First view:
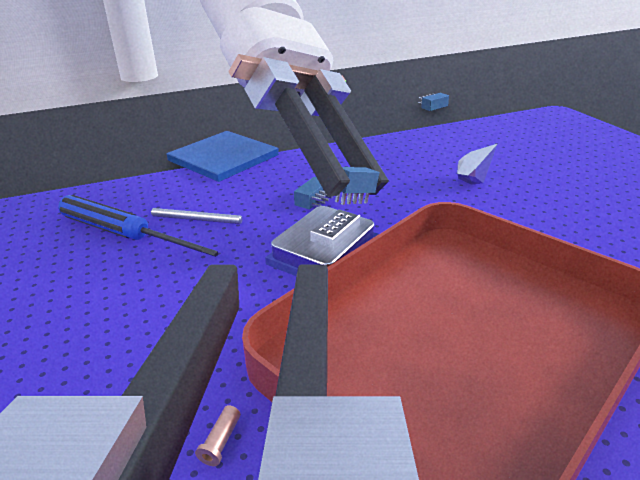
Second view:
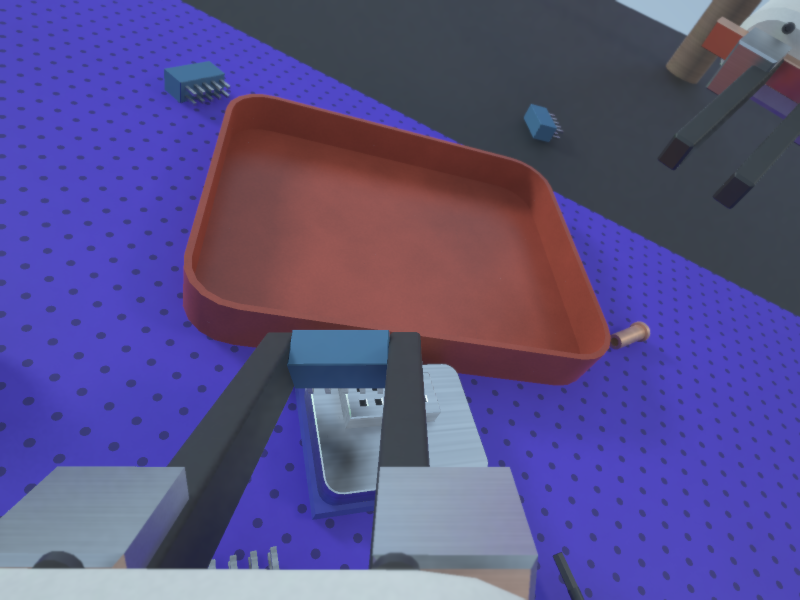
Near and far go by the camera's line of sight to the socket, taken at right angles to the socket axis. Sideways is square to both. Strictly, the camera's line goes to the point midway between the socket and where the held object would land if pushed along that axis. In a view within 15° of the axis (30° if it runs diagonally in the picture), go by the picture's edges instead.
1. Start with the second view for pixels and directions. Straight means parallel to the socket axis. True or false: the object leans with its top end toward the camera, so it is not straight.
True
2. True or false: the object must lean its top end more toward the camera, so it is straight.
False
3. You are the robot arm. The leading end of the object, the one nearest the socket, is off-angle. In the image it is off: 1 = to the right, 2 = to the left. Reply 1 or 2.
1
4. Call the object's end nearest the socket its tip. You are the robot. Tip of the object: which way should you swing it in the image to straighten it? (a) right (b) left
b
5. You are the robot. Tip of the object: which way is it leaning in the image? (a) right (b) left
a
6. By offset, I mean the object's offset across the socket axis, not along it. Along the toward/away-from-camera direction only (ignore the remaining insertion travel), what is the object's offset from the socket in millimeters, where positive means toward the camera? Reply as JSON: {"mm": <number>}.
{"mm": 9.2}
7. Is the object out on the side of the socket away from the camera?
No
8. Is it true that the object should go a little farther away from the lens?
Yes
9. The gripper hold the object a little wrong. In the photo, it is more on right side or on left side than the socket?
Left side
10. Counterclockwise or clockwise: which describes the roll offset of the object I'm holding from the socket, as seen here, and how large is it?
Clockwise, 14°.
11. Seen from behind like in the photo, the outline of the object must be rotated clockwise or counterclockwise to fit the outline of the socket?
counterclockwise
